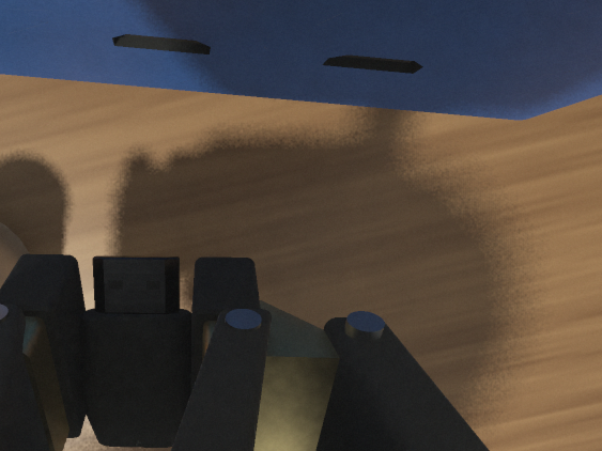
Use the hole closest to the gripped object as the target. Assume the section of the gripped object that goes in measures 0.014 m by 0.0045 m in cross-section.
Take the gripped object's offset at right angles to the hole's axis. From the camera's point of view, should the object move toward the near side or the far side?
Toward the far side.
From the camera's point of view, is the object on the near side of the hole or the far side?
The near side.
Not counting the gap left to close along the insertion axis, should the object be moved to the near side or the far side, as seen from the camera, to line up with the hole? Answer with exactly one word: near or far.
far
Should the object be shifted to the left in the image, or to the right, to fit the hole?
It should be shifted to the right.
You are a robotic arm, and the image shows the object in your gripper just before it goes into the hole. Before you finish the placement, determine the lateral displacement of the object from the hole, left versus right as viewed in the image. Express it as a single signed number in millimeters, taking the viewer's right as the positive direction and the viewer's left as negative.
-2 mm
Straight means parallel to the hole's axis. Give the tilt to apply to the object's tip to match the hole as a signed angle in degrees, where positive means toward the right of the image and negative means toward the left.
+4°
